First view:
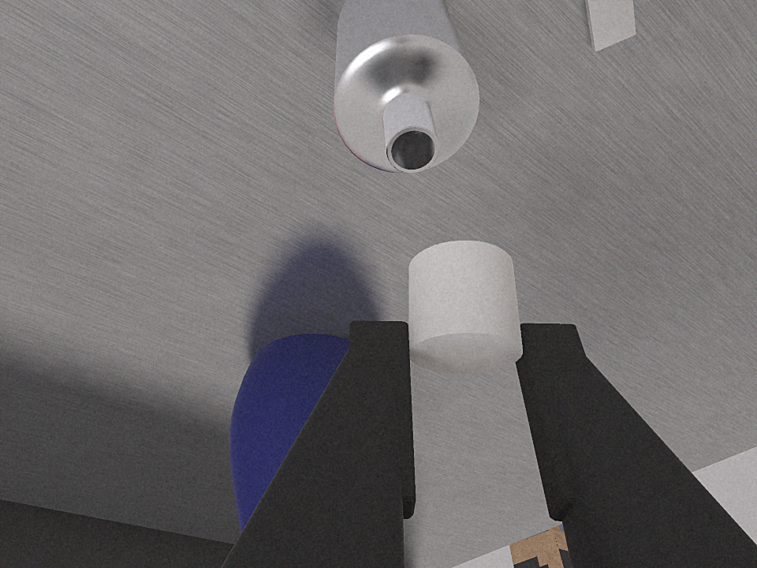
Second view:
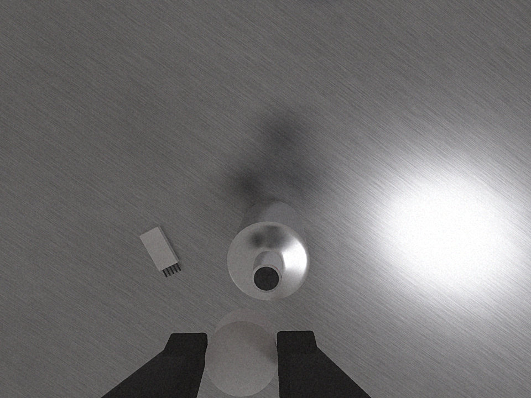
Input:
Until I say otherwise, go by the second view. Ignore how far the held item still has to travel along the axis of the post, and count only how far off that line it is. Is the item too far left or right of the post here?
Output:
left

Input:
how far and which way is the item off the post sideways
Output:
4.4 mm left

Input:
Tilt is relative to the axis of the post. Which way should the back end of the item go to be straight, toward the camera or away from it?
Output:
Away from the camera, by 17°.

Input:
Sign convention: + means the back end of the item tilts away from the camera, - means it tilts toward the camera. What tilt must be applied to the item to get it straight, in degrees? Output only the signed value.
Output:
+17

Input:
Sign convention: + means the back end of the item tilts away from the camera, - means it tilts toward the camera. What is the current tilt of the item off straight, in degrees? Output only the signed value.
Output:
-17

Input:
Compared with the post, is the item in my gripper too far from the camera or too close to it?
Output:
It's too far from the camera.

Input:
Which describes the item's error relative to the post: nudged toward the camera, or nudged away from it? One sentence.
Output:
It's nudged away from the camera.

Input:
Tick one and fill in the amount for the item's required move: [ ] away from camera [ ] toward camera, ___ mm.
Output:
Toward camera, 2.4 mm
